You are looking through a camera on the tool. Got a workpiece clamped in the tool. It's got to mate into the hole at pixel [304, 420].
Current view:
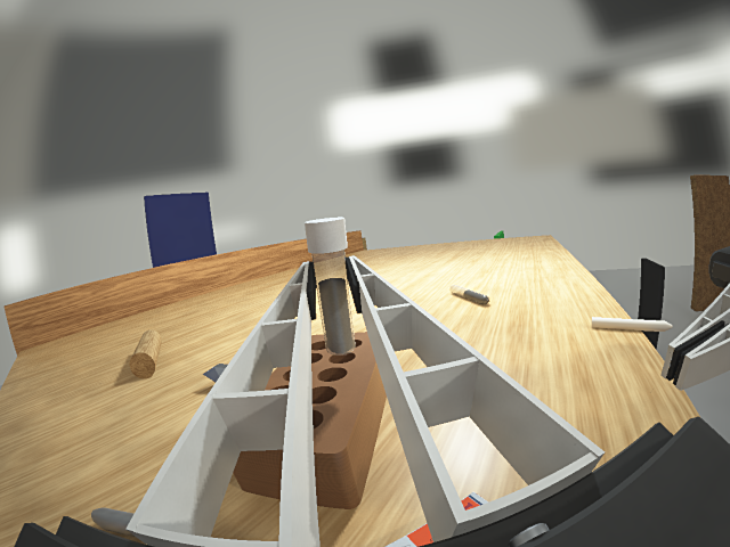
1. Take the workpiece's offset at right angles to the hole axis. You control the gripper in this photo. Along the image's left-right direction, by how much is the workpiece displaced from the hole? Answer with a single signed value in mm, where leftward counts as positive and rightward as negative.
-25.3 mm
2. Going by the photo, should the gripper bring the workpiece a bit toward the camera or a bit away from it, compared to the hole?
A bit toward the camera, 25.3 mm.
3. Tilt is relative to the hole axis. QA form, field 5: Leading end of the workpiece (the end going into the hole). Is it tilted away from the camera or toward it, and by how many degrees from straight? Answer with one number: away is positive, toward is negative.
8°
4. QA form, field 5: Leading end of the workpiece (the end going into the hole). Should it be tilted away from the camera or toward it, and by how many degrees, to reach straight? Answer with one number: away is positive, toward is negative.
-8°
